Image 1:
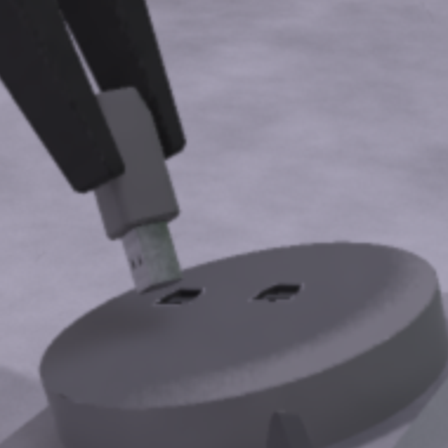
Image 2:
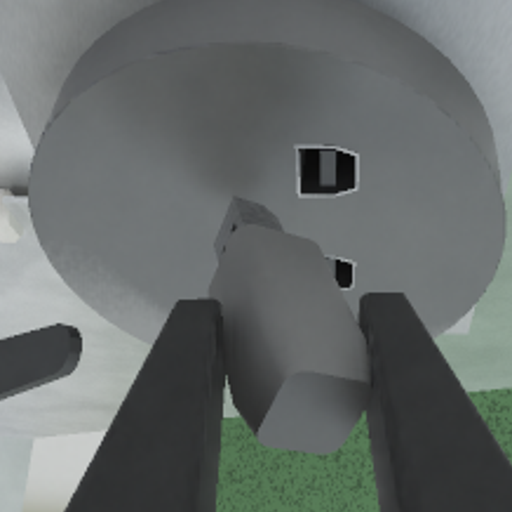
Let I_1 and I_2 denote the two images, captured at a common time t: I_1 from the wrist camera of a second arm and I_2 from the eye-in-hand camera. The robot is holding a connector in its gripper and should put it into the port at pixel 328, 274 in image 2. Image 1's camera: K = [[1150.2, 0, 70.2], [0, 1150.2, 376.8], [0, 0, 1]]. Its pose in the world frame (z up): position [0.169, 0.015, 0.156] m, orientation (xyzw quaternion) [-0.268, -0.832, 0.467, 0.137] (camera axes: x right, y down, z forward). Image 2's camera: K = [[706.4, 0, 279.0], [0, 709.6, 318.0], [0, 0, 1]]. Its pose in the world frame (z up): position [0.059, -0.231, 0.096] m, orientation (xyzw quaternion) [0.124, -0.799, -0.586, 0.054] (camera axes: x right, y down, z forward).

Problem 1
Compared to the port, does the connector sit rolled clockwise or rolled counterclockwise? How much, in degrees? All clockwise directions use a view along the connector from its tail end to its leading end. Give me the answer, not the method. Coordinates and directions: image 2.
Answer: clockwise, 28.0°
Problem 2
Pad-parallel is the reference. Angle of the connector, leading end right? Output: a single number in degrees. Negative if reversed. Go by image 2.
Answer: -11.9
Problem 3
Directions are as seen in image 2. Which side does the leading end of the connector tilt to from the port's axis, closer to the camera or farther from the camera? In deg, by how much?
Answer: farther, 17.9°
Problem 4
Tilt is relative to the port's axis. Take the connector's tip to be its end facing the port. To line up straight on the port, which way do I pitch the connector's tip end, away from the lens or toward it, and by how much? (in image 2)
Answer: Toward the lens, 17.9°
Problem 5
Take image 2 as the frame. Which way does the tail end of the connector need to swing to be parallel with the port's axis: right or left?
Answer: left
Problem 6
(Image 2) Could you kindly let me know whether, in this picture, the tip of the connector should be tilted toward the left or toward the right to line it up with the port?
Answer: The tip should be tilted toward the right.
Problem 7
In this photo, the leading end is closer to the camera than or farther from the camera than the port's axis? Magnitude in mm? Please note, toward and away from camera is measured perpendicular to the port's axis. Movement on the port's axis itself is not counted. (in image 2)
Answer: closer, 17.0 mm
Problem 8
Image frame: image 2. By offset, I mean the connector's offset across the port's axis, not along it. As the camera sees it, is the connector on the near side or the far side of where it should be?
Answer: the near side
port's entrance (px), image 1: (278, 292)
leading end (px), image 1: (161, 286)
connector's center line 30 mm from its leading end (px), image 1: (118, 140)
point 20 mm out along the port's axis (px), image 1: (256, 193)
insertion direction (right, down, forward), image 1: [0.28, 0.90, 0.35]
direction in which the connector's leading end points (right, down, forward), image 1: [0.28, 0.96, -0.06]
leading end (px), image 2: (246, 226)
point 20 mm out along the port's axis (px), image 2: (322, 376)
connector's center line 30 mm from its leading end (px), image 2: (295, 361)
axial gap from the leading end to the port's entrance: 6.8 mm
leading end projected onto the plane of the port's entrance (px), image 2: (251, 193)
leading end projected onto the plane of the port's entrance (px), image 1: (170, 318)
